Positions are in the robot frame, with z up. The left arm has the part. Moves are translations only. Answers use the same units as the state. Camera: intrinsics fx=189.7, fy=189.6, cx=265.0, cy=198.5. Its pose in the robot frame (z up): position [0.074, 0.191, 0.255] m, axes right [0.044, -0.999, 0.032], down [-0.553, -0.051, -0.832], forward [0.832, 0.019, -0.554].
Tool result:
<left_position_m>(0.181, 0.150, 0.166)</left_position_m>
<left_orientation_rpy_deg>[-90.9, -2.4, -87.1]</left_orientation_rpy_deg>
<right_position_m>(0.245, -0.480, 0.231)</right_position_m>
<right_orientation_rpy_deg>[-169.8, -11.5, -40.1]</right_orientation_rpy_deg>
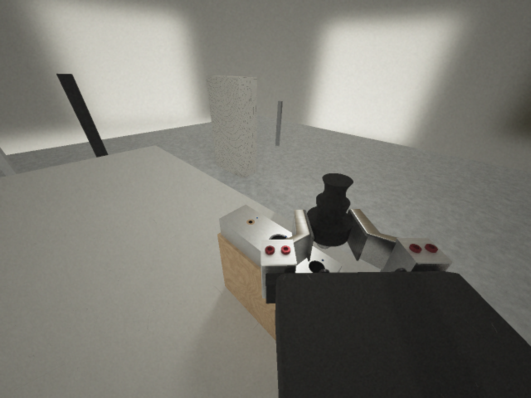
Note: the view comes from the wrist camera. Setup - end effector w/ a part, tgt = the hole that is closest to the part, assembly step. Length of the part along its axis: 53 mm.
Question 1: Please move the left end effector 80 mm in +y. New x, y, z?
(0.181, 0.230, 0.166)
